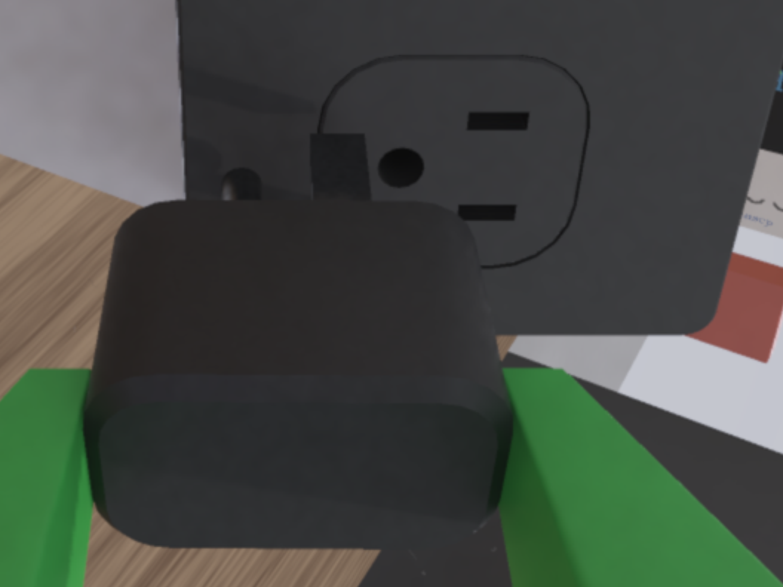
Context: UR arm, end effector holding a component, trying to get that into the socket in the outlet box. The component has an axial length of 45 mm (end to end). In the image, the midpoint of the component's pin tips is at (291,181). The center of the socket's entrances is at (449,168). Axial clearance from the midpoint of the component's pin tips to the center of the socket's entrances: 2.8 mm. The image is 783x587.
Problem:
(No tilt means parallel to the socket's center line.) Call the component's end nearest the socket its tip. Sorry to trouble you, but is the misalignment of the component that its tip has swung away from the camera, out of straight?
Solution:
No

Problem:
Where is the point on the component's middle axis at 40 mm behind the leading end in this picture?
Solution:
(296,436)

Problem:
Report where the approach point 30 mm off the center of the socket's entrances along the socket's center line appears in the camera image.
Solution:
(489,320)

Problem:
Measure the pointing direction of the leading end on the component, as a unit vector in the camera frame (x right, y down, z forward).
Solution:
[0.01, -0.62, 0.79]

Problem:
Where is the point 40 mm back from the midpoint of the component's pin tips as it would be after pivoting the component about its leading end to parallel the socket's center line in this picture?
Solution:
(300,409)

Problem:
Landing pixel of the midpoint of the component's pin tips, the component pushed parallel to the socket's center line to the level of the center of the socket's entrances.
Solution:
(291,169)
